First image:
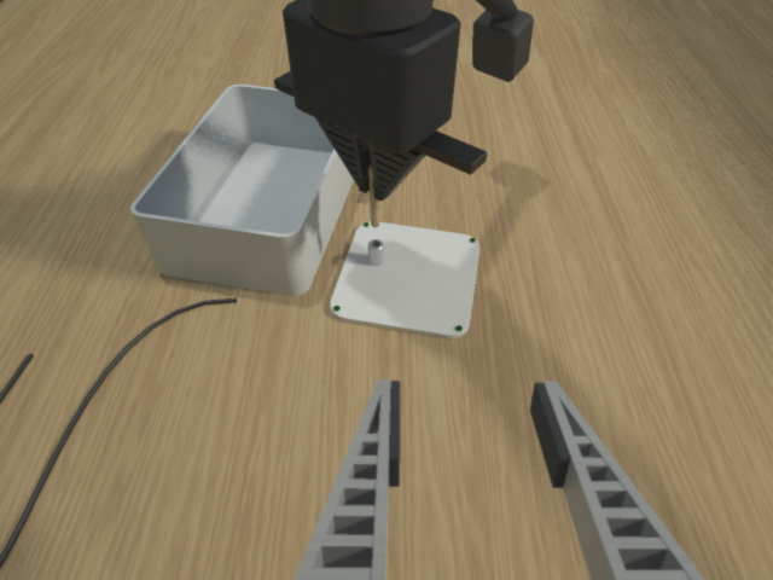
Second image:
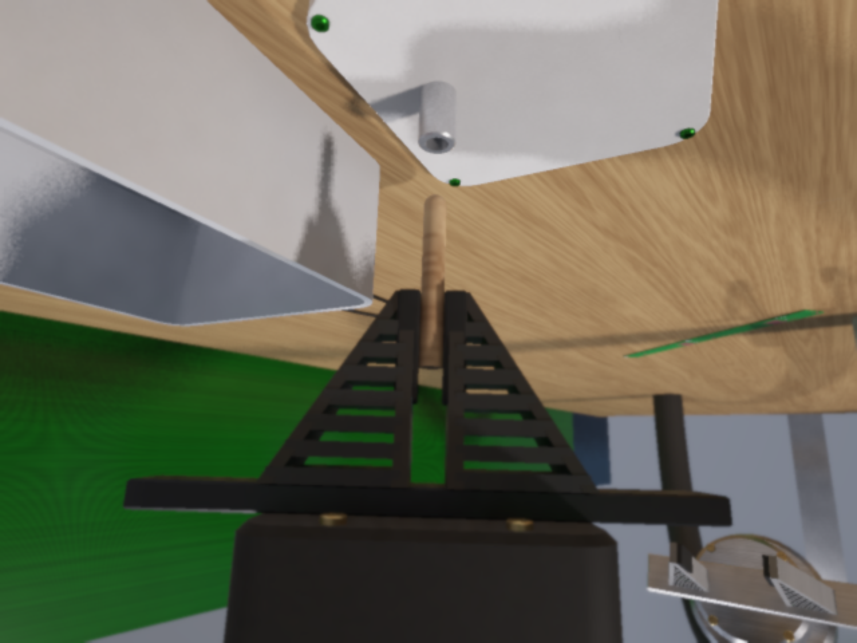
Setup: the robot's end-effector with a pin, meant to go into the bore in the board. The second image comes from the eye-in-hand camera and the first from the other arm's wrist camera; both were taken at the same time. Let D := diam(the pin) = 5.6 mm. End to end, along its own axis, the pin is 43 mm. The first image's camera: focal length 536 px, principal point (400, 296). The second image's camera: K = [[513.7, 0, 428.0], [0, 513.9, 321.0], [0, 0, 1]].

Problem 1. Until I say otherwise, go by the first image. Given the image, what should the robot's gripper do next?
It's lined up and straight, so guide it straight in.
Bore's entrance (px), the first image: (375, 243)
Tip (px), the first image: (375, 226)
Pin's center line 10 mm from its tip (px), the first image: (375, 213)
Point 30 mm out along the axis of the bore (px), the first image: (374, 205)
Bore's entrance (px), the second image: (436, 144)
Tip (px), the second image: (435, 195)
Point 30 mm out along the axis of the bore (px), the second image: (433, 255)
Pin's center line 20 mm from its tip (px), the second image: (433, 272)
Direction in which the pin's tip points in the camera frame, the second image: [0.03, -0.97, 0.24]
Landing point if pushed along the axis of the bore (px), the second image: (436, 144)
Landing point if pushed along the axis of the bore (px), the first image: (375, 244)
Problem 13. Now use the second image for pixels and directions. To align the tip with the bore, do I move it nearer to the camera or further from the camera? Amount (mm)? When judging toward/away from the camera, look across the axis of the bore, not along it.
0.1 mm nearer
